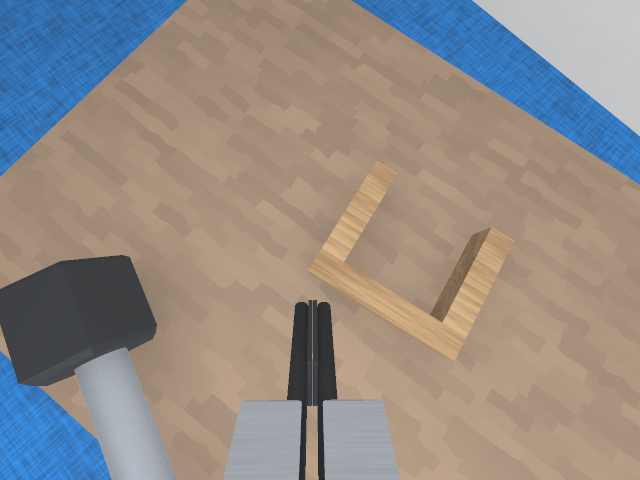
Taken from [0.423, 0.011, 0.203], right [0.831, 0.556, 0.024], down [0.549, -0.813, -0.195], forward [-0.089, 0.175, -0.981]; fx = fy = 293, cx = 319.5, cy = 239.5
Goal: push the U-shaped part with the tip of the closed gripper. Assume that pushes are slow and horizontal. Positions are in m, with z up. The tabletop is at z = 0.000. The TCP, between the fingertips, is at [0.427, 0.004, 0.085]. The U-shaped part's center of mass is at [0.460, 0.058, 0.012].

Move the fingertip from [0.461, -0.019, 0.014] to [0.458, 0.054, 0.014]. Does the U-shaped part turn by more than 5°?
No
